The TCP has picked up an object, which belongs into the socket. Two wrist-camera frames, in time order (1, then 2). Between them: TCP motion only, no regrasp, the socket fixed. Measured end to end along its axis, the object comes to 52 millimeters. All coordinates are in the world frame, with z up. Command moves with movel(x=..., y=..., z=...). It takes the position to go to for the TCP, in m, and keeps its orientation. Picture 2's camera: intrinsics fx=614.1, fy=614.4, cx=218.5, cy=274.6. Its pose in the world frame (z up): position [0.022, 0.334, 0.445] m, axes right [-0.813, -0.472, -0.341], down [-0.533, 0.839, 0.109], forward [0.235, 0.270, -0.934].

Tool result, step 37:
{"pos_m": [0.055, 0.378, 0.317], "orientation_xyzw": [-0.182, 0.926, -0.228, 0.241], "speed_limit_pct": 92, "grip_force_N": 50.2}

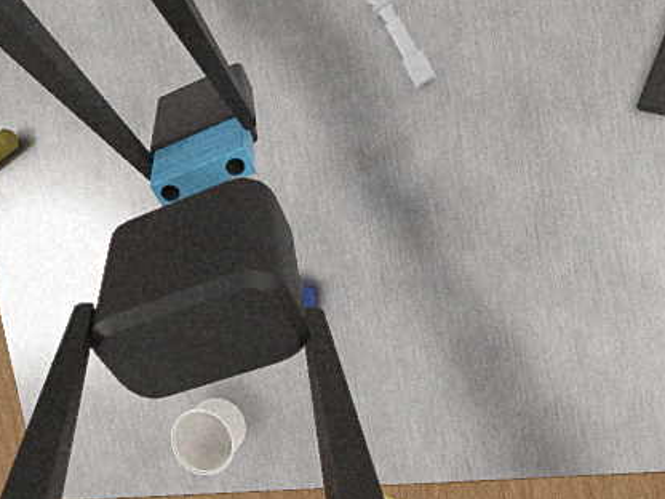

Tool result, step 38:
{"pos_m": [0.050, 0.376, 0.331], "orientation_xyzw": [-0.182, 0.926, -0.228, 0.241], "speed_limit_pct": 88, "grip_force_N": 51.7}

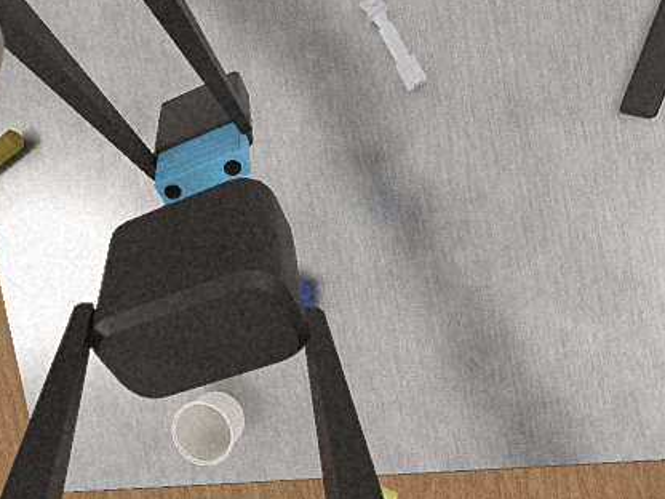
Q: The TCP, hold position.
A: movel(x=0.050, y=0.376, z=0.331)
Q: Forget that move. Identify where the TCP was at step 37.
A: [0.055, 0.378, 0.317]
